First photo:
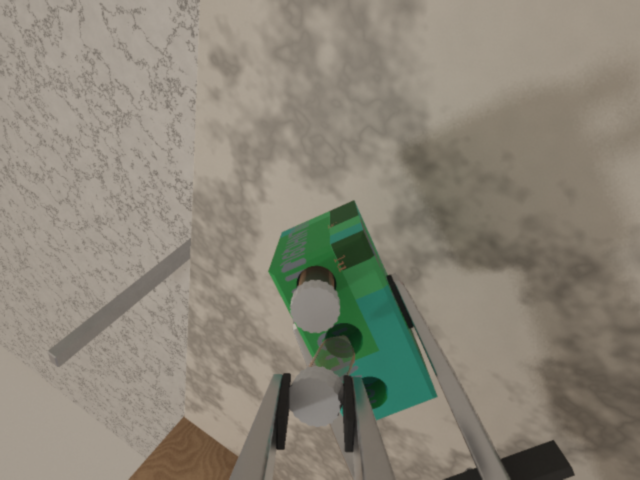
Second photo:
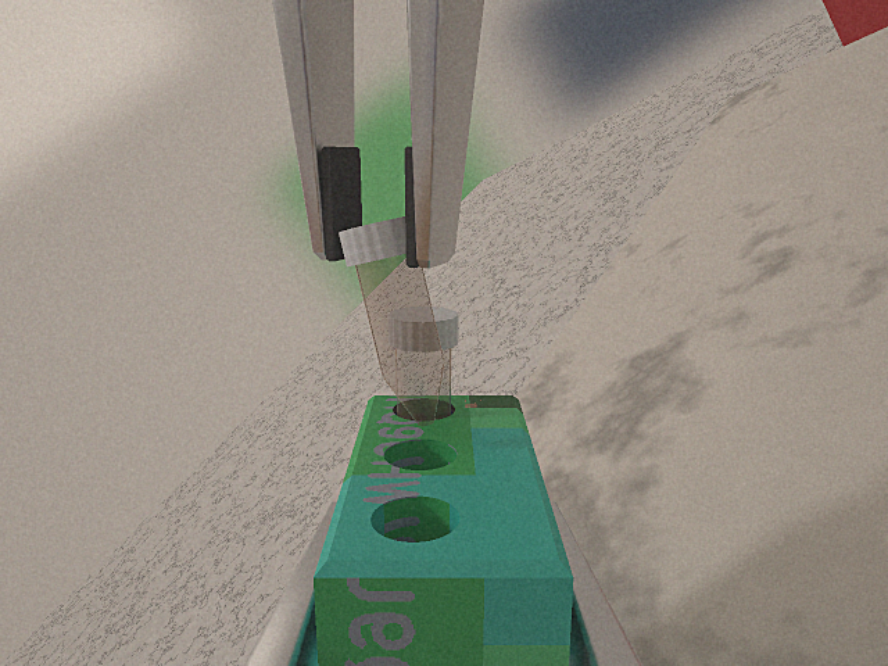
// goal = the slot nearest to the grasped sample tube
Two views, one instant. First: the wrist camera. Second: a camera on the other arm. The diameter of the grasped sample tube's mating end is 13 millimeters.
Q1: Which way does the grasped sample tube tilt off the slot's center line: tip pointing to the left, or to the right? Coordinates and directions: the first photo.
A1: right
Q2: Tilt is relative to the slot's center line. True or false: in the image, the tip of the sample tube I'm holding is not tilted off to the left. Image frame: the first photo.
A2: True
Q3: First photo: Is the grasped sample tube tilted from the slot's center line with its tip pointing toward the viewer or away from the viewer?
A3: away
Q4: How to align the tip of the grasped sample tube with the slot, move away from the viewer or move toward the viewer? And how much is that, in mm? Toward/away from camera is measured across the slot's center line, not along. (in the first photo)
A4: 3 mm away
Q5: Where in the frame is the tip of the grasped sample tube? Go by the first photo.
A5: (344,339)
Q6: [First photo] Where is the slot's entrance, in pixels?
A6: (343,340)
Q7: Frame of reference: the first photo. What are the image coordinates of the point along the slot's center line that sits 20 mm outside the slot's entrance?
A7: (345,368)
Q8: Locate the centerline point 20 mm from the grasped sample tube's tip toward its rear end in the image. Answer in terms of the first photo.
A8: (331,366)
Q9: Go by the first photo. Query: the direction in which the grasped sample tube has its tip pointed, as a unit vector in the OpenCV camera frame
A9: [0.26, -0.25, 0.93]
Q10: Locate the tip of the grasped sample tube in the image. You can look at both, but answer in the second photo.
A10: (426,423)
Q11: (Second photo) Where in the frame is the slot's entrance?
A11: (420,453)
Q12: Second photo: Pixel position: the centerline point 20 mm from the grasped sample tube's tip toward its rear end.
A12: (404,329)
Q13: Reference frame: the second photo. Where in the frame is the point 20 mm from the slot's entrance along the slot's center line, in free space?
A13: (419,359)
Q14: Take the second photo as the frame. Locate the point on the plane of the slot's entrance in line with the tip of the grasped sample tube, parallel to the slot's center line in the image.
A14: (426,447)
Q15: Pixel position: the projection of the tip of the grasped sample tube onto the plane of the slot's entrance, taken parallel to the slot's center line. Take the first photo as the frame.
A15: (343,333)
